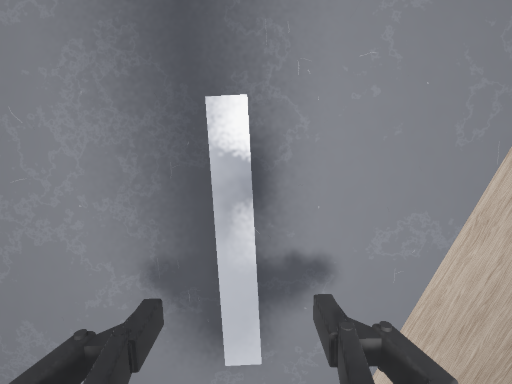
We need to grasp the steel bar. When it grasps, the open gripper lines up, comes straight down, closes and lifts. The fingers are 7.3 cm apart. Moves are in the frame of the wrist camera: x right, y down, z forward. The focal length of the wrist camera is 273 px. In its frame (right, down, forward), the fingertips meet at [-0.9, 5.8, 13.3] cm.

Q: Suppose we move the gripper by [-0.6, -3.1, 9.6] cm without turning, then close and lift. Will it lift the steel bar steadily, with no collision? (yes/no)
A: yes

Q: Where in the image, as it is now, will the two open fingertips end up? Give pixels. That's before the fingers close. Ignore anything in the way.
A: [195, 224] and [282, 222]

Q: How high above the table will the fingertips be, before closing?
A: 0.6 cm

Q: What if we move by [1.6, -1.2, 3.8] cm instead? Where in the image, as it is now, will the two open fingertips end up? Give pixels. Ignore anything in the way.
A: [209, 265] and [326, 262]

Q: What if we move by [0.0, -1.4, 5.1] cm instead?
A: [189, 258] and [297, 255]

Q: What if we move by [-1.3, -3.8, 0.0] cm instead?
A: [137, 234] and [286, 230]

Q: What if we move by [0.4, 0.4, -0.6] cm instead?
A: [168, 325] and [325, 321]

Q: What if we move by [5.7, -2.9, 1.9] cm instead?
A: [277, 245] and [408, 242]

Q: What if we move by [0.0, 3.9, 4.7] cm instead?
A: [187, 340] and [298, 337]

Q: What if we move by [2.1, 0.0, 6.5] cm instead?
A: [222, 272] and [323, 269]

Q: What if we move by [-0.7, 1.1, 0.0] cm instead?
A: [148, 334] and [298, 330]
